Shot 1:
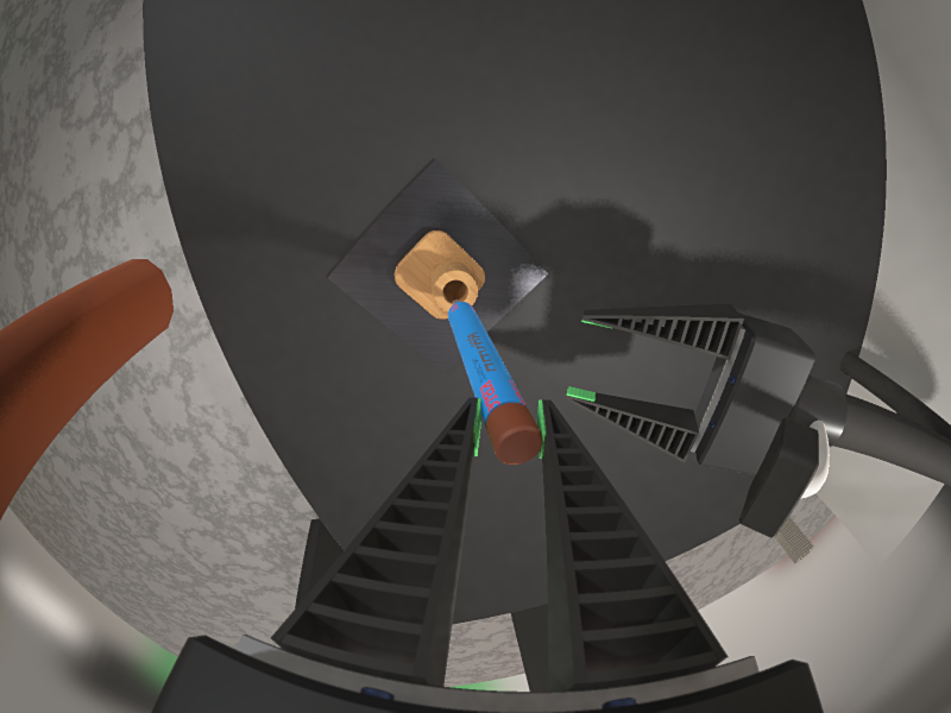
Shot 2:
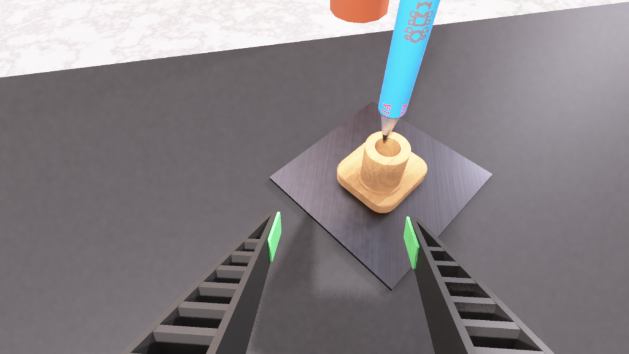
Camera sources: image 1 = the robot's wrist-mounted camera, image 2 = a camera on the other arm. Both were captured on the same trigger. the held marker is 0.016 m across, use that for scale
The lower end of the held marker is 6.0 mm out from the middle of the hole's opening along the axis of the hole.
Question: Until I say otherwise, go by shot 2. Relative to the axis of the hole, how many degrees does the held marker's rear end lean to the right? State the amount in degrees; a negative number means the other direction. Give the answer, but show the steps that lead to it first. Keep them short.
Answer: Leading end at (384, 139)
50 mm back along its center line: (400, 76)
If it were straight, that would be at (399, 74)
The difference has a component of 1.4 px to the right
At about 1.97 px/mm, that's 1.4 / 1.97 = 0.7 mm
Its rear end leans asin(0.7 / 50) = 1° that way, so its leading end points to the left
Final answer: +1
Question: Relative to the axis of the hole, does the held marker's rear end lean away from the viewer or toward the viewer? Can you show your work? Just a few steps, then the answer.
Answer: If it were straight, the held marker would be seen about 44° from end-on
It's seen about 41° from end-on
Its rear end leans 44 - 41 = 3° toward the viewer, so its leading end points away from the viewer
Final answer: toward
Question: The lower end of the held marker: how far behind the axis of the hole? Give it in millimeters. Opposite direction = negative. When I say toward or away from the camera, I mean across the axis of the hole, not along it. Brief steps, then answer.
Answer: Shot 2: leading end at (384, 139), hole at (387, 147)
Shot 1: leading end at (454, 299), hole at (455, 292)
Let g be the gap along the axis, d the offset away from shot 2's camera, and s the offset to the right in shot 2
s ≈ -3.5 mm
In shot 2 it looks 4.0 mm out along the axis: 0.68 g + 0.74 d + 0.01 s = 4.0
In shot 1 it looks 4.6 mm out along the axis: 0.31 g - 0.52 d - 0.8 s = 4.6
Solving: g = 5.9 mm, d = 0.0 mm
Final answer: 0.0
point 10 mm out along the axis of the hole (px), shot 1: (456, 296)
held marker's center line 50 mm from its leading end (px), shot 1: (467, 328)
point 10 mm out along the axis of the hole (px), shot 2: (390, 136)
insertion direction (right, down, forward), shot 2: [0.02, 0.58, 0.81]
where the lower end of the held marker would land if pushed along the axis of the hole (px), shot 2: (382, 145)
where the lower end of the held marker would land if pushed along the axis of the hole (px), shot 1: (454, 297)
